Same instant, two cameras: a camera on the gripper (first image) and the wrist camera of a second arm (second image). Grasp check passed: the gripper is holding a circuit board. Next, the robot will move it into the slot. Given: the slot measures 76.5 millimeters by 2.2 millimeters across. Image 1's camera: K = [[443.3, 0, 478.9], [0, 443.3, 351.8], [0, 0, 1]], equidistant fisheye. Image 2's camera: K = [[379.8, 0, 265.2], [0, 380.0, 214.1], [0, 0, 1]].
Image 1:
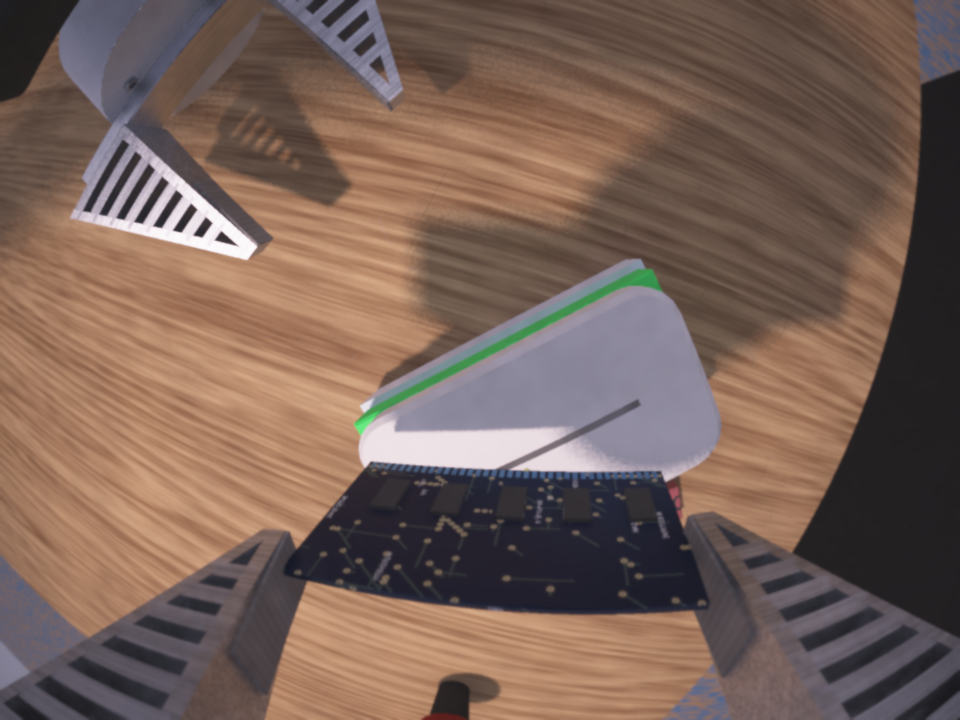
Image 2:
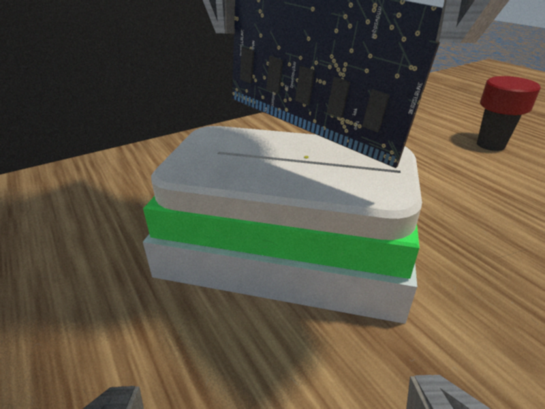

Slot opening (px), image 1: (520,460)
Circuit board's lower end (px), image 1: (511,472)
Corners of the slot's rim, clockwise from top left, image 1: (411,504), (635,400), (637,407), (415,510)
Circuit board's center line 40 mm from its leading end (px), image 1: (486,579)
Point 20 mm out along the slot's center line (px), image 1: (520,494)
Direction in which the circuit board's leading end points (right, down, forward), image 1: [0.17, -0.24, 0.96]
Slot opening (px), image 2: (304,161)
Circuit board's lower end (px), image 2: (304,129)
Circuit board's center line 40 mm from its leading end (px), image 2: (323,11)
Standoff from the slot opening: 16.8 mm
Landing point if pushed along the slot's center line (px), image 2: (302,167)
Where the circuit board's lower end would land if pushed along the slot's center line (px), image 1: (512,446)
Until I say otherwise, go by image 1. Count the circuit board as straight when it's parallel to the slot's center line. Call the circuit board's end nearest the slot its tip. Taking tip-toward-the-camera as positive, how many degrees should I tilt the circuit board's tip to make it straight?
-3 degrees
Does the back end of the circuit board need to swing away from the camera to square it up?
No
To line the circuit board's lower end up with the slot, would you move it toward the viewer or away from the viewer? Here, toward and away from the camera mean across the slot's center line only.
Away
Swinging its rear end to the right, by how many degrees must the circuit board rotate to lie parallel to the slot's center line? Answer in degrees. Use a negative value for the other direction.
5
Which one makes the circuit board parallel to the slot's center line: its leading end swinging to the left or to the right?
Left
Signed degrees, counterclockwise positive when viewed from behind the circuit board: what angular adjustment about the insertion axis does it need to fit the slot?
+27
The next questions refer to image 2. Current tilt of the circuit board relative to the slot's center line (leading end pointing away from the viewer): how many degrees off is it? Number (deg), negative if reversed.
1
